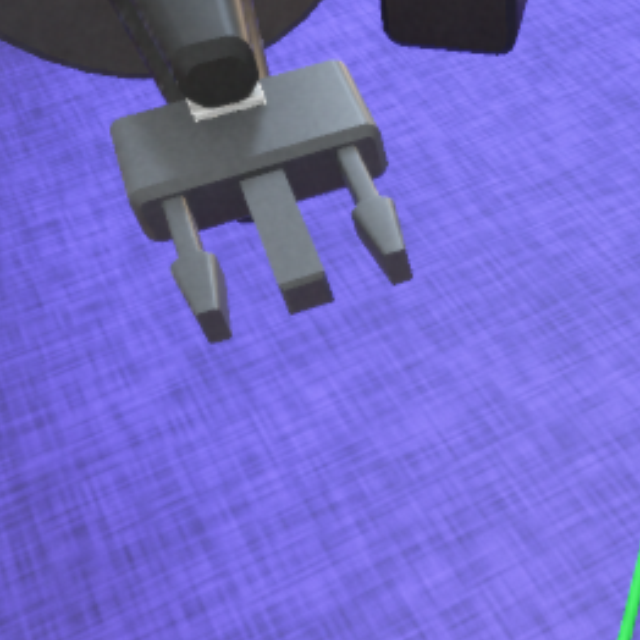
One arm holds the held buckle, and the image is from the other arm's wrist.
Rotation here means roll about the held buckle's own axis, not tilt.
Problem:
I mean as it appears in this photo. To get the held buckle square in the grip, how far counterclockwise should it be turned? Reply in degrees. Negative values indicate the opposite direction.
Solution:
-1
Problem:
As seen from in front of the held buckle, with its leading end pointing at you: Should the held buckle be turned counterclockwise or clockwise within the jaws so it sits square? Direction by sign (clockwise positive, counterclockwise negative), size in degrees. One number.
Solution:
1
